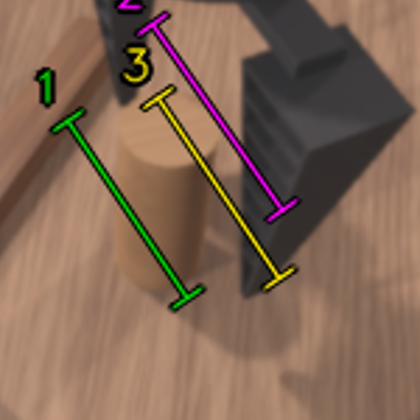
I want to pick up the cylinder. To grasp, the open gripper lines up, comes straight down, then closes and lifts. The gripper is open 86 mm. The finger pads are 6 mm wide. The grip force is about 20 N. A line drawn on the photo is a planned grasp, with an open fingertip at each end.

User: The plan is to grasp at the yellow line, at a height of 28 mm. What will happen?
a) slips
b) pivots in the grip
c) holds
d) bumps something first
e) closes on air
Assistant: a
